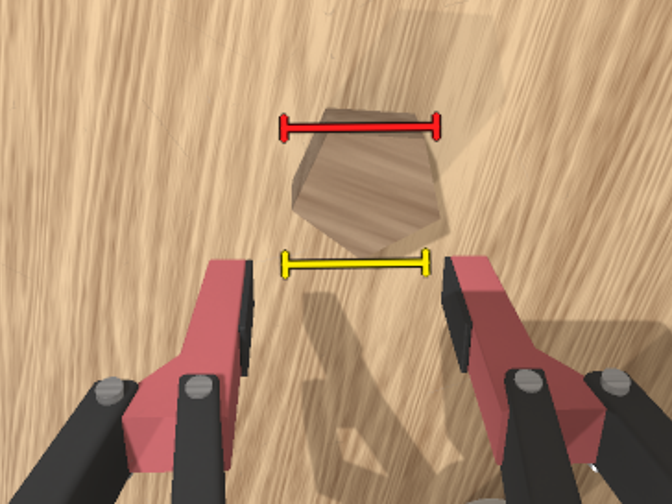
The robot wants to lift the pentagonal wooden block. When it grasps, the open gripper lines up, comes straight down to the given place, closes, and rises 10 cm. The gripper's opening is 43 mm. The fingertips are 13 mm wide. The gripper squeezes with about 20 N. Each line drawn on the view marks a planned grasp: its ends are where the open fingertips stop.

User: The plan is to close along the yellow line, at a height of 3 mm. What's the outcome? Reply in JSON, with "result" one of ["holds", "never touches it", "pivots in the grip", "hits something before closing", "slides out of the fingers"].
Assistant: {"result": "never touches it"}
